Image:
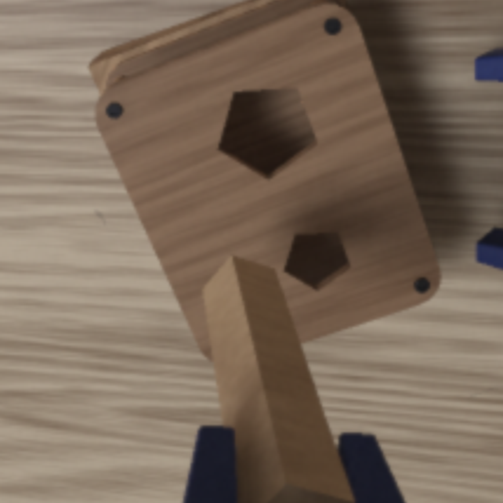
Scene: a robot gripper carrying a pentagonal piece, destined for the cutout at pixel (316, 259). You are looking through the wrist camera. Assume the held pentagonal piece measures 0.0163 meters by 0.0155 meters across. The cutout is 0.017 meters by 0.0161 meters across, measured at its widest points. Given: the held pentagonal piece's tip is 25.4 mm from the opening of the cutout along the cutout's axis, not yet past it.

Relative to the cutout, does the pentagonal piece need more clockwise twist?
No.
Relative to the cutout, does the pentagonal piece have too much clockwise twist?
Yes.
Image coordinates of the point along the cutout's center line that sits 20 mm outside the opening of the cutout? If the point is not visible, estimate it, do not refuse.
[328, 300]
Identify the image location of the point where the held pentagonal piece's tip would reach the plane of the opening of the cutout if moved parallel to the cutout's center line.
[237, 238]
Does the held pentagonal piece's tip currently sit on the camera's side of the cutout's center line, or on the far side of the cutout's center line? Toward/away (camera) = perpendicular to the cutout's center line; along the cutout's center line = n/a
camera's side
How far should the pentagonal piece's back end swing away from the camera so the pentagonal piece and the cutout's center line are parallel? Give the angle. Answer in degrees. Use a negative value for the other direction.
1
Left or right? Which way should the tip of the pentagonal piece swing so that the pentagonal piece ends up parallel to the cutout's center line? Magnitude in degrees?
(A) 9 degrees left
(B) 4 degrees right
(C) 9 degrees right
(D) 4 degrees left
B
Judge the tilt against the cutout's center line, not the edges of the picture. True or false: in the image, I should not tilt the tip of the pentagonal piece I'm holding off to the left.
True
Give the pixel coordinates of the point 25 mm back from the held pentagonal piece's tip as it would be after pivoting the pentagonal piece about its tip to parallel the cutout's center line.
[247, 354]
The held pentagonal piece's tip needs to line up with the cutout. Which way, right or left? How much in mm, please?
18 mm right
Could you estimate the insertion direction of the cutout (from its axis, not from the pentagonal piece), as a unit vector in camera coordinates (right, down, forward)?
[0.02, -0.34, 0.94]
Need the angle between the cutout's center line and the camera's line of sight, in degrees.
28
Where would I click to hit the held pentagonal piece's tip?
[241, 289]
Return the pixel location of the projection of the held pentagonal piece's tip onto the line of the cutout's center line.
[331, 312]
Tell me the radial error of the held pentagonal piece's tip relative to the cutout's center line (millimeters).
21
